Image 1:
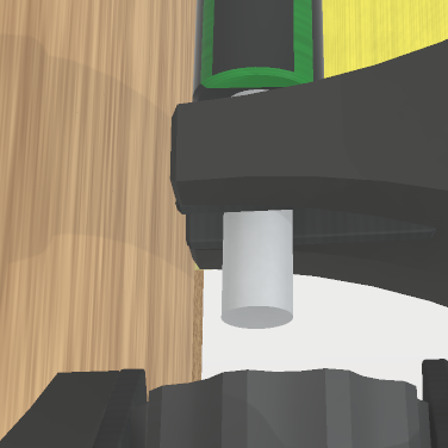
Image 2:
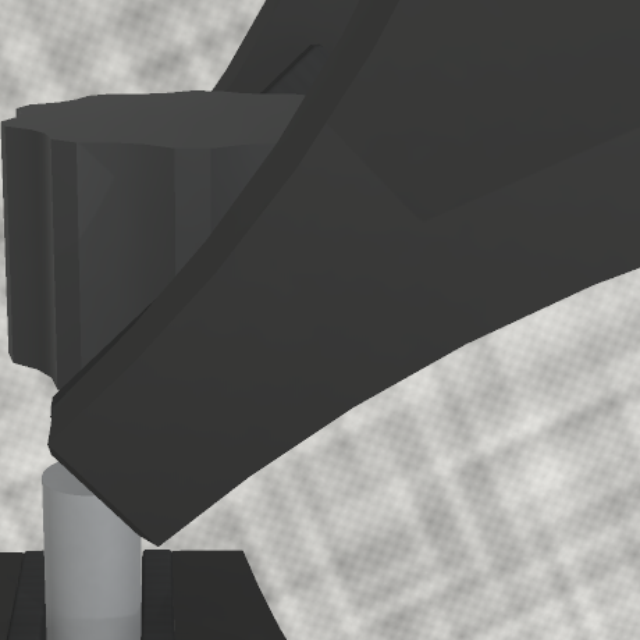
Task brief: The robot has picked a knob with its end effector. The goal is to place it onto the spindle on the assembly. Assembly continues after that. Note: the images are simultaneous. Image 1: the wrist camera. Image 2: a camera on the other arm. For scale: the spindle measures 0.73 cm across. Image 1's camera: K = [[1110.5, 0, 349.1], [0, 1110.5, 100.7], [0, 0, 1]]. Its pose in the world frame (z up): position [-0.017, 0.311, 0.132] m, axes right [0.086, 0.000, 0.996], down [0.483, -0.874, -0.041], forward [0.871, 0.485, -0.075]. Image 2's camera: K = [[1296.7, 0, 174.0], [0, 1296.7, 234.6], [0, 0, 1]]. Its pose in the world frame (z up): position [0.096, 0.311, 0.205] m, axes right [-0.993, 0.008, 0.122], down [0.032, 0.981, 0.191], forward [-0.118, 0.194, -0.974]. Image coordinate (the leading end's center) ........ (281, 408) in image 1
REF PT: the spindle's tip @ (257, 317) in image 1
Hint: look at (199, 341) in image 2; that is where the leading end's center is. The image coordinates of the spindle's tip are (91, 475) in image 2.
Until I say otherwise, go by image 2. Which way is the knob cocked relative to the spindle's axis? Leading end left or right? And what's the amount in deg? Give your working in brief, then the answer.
Leading end at (199, 341)
10 mm back along its center line: (199, 202)
If it were straight, that would be at (199, 202)
The difference has a component of 0.0 px right
At about 14.54 px/mm, that's 0.0 / 14.54 = 0.0 mm
Its tail end leans asin(0.0 / 10) = 0° that way
Final answer: 0 degrees
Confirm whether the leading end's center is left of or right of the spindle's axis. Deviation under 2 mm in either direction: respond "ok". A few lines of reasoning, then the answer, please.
Leading end at (199, 341), spindle at (91, 475)
Gap along the axis ≈ 11.2 mm
Pushed straight on, it lands at (199, 489)
Its miss has a component of 107.7 px right
Scale that way ≈ 13.63 px/mm
Offset = 107.7 / 13.63 = 7.9 mm
Final answer: Right
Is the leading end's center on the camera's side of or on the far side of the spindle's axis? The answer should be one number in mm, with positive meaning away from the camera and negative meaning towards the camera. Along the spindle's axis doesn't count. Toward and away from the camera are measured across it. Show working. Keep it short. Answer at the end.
Image 2: leading end at (199, 341), spindle at (91, 475)
Image 1: leading end at (281, 408), spindle at (257, 317)
Let g be the gap along the axis, d the offset away from image 2's camera, and s the offset to the right in image 2
s ≈ 7.9 mm
In image 2 it looks 9.0 mm out along the axis: 0.92 g + 0.4 d - 0.02 s = 9.0
In image 1 it looks 2.3 mm across the axis (right is positive): -1.0 d - 0.07 s = 2.3
Solving: g = 11.2 mm, d = -2.9 mm
Final answer: -2.9
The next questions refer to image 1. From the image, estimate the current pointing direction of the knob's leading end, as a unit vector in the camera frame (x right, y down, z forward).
[-0.04, -0.87, 0.49]
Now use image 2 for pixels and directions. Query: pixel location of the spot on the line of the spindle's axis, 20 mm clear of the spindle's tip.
(85, 212)
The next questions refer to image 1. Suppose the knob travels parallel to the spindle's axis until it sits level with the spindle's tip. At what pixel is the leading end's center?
(281, 290)
